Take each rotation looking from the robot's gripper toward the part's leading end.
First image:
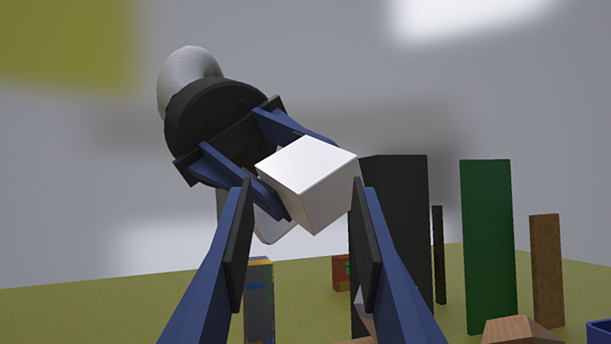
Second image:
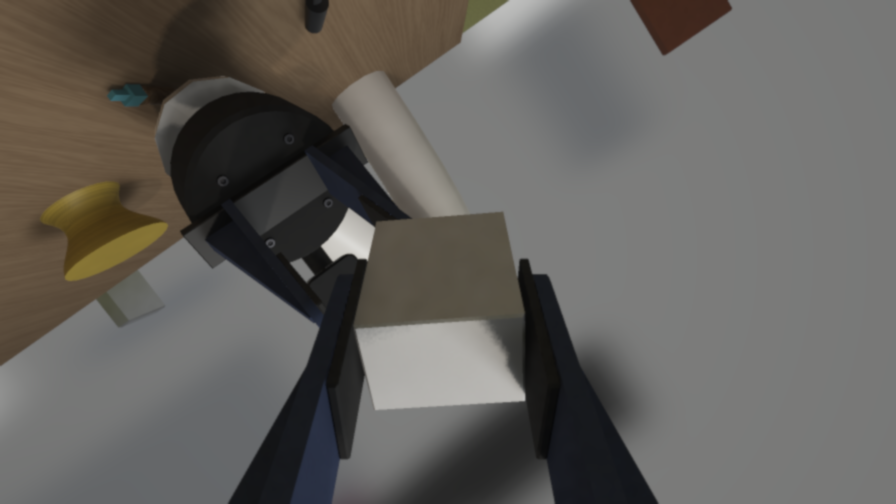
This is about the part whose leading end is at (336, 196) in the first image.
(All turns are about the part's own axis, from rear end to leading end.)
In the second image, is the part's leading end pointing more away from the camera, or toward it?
Away
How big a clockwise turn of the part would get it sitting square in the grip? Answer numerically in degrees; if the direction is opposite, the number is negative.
5.2
